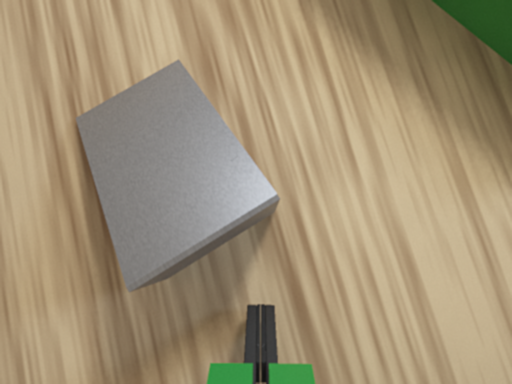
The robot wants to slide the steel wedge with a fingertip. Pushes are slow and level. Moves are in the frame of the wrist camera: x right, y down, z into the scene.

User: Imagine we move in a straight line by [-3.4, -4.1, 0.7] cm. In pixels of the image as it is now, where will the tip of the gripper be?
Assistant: [186, 218]

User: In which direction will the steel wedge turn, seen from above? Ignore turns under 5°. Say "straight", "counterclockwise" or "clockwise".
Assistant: clockwise

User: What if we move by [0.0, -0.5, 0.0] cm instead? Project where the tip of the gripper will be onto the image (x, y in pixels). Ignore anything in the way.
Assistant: [260, 301]
